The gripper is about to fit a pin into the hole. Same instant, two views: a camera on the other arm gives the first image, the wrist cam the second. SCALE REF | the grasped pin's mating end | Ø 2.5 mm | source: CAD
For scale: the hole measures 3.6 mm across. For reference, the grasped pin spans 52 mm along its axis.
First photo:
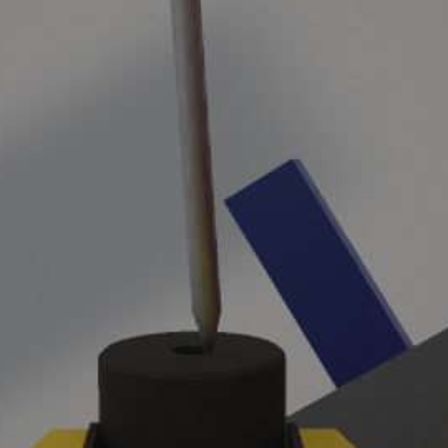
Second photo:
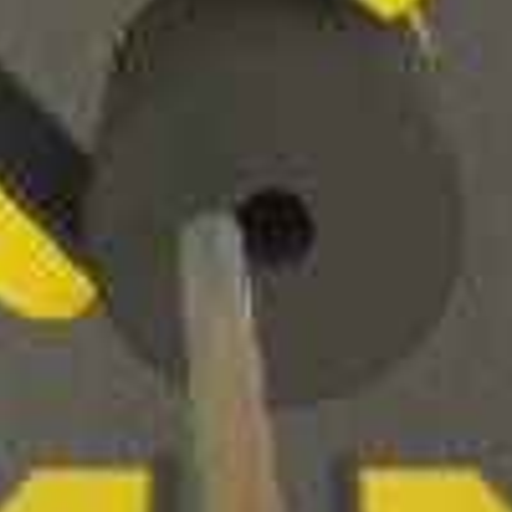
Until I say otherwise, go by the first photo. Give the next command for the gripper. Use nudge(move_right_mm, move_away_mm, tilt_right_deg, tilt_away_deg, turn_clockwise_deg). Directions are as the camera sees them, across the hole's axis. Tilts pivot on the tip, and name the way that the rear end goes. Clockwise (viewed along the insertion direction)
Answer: nudge(-1.6, 2.4, 3, 0, 0)
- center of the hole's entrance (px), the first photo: [191, 350]
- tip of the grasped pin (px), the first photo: [209, 354]
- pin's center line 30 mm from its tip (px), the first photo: [185, 1]
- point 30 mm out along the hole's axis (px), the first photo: [187, 6]
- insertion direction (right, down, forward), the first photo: [0.01, 1.00, 0.08]
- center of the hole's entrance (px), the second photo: [273, 229]
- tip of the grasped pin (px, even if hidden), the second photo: [208, 215]
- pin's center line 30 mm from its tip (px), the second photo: [234, 469]
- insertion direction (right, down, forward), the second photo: [-0.01, -0.15, 0.99]
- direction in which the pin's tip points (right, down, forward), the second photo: [-0.06, -0.12, 0.99]
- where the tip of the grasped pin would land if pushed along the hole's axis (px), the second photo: [208, 214]
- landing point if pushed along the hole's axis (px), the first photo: [209, 356]
